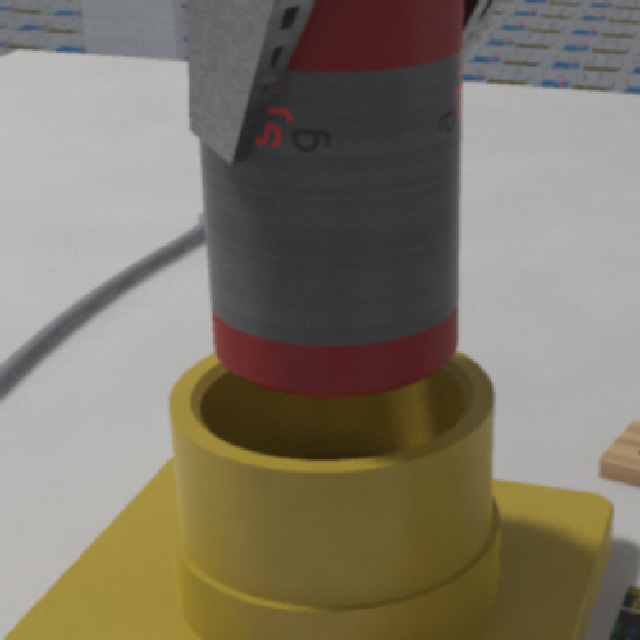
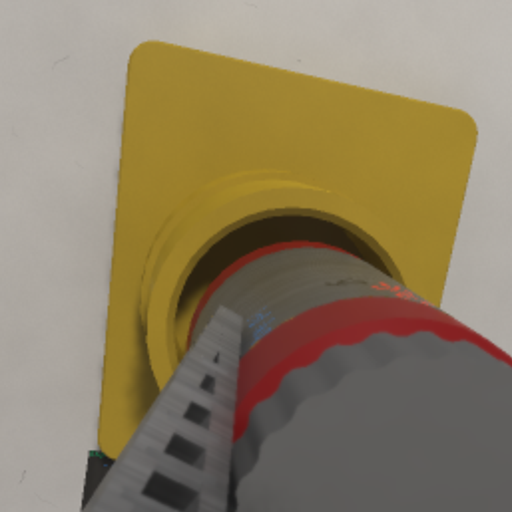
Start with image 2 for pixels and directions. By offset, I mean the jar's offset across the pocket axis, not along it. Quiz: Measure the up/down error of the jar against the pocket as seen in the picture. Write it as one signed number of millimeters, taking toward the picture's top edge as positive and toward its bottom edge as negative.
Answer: -1.2 mm
